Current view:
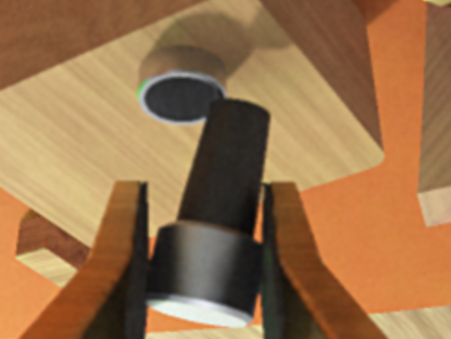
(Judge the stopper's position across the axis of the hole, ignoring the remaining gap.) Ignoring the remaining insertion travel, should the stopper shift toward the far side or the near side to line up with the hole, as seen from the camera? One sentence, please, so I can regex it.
It should shift toward the far side.

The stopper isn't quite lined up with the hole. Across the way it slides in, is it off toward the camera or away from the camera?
toward

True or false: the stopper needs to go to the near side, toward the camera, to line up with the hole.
False

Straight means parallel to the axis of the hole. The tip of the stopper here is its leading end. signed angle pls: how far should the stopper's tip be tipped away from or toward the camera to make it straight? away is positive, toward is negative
+15°

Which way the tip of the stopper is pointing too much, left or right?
It points too much to the right.

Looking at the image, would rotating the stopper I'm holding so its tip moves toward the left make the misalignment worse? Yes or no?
No

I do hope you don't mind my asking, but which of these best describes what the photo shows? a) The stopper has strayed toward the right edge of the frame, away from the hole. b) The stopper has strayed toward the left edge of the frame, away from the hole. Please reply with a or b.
a
